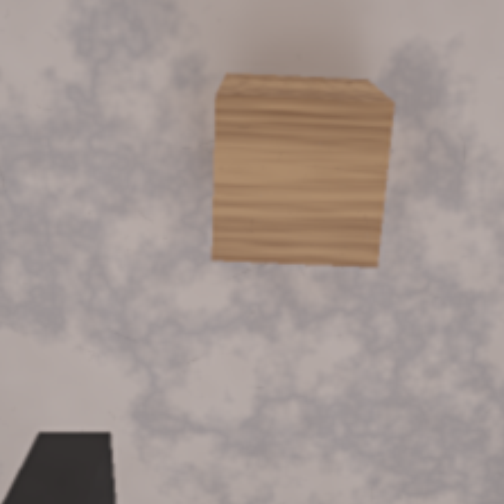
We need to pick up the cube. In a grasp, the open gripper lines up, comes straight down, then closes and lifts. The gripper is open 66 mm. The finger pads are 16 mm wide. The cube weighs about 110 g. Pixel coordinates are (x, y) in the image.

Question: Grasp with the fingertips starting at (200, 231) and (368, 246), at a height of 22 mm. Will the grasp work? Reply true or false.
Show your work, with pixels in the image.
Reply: Way in: clear.
The fingers overlap it by 34 mm from their tips.
Width at the pads: 56 mm
Once gripped, the pads press on it head-on.
Weight: about 110 g
Center of mass: (296, 162), 28 mm horizontally from the middle of where it's gripped
The pads can hold that.
Answer: true
